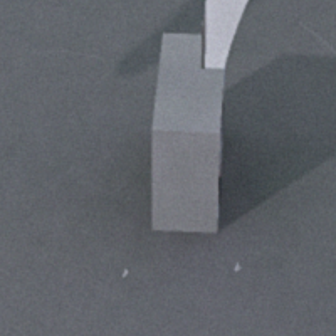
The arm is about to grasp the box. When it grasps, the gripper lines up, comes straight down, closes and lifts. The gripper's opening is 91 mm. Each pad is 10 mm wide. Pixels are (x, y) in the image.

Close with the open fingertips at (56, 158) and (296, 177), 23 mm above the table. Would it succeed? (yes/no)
yes
